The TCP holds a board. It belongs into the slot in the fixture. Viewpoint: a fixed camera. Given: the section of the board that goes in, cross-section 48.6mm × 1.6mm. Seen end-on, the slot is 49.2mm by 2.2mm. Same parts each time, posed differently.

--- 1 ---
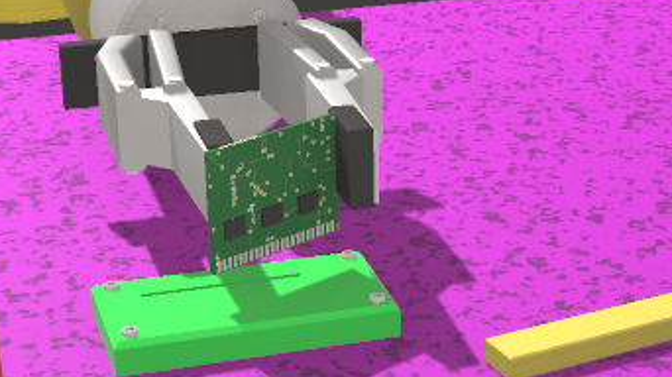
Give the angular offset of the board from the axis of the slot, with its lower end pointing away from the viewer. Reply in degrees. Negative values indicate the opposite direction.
0.0

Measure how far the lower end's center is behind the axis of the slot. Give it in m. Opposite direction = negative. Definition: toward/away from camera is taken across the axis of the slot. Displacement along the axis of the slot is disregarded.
0.000

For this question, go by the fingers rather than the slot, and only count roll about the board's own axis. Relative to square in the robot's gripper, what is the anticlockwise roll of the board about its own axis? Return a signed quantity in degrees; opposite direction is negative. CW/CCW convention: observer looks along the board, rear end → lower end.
+26.1

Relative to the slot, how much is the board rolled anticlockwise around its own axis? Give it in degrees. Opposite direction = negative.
+26.1

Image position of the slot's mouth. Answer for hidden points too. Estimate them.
[222, 285]

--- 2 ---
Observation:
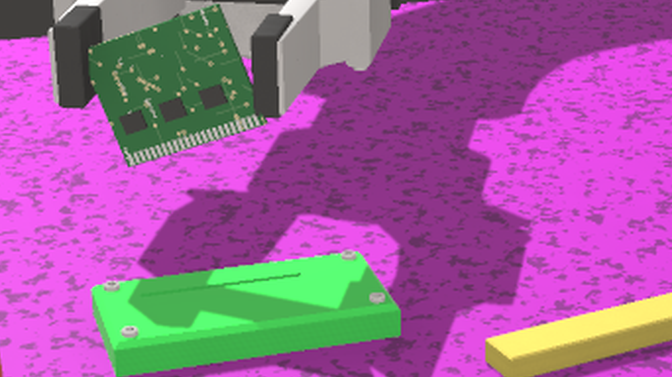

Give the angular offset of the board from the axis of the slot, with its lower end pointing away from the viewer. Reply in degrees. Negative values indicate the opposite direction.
-11.1

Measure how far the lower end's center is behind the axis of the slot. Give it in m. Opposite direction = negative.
+0.020

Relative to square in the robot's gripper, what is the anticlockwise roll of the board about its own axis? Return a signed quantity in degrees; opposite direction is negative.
-7.3

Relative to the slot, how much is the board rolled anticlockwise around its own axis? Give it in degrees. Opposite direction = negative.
-32.1

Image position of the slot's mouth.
[222, 285]

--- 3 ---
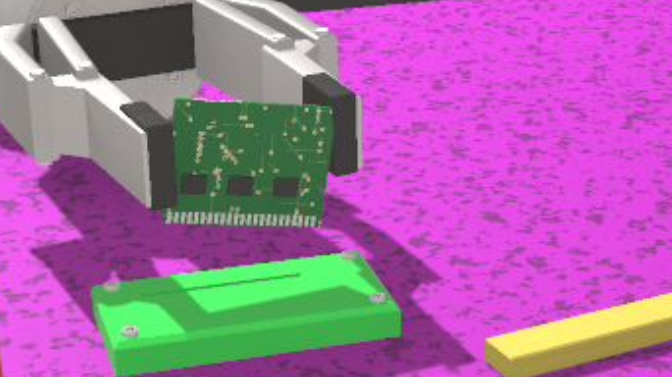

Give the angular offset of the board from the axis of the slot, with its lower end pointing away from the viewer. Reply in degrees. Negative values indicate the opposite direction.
-2.5

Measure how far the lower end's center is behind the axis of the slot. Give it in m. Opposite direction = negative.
+0.001

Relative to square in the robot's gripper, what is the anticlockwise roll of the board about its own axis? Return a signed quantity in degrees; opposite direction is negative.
-9.0

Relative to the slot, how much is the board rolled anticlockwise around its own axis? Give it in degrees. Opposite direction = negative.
+0.7

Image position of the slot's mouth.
[222, 285]

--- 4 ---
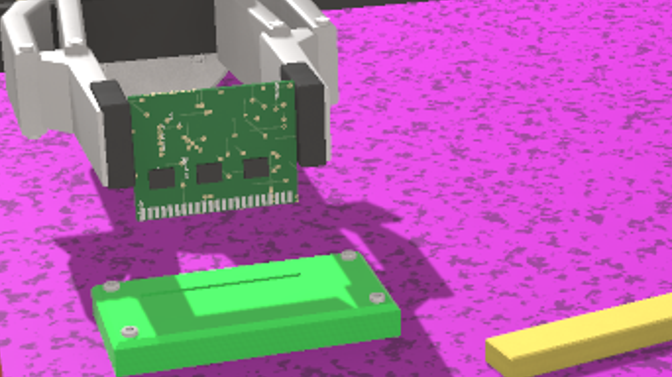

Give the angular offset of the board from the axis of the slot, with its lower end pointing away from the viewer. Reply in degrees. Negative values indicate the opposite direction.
0.0

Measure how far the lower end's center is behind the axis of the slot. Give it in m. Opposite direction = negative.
0.000

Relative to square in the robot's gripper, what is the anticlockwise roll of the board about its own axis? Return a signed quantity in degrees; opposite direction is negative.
0.0

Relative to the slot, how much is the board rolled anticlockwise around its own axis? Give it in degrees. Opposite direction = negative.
0.0

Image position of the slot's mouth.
[222, 285]

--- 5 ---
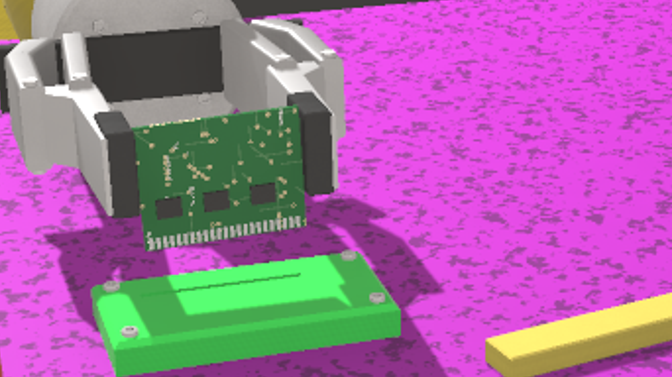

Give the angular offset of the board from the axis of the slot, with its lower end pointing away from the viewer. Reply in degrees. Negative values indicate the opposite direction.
+0.4

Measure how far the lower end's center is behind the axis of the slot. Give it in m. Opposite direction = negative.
-0.004

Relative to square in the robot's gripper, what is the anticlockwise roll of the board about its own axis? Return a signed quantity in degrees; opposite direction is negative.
0.0

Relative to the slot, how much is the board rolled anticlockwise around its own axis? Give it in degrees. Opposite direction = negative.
0.0

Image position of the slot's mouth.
[222, 285]

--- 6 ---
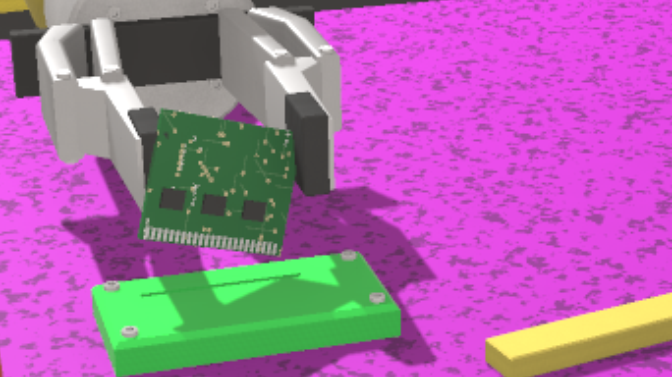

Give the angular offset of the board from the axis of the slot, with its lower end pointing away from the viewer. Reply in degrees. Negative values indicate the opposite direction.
-18.5

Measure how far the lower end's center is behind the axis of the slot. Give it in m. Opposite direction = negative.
-0.003

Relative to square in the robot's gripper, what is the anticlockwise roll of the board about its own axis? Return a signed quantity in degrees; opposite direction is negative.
+19.3

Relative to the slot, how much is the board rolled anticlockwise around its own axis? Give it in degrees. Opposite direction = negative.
+17.0

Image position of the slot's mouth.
[222, 285]

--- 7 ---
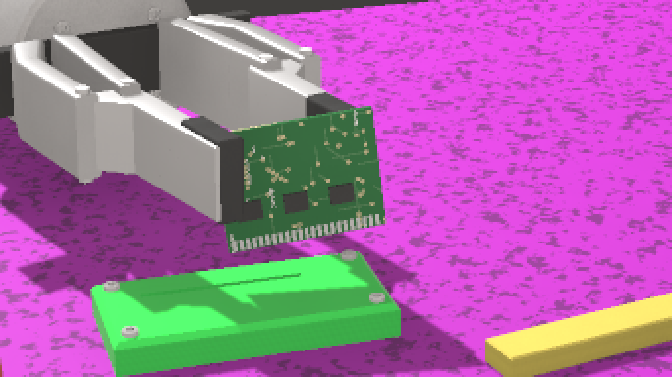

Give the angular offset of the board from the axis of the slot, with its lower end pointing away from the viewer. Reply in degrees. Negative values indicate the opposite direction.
+0.8

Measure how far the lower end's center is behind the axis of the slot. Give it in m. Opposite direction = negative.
+0.003

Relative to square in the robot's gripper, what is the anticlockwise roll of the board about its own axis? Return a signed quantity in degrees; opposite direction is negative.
-22.7

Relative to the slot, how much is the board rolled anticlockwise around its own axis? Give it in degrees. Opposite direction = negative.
-4.0

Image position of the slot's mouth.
[222, 285]
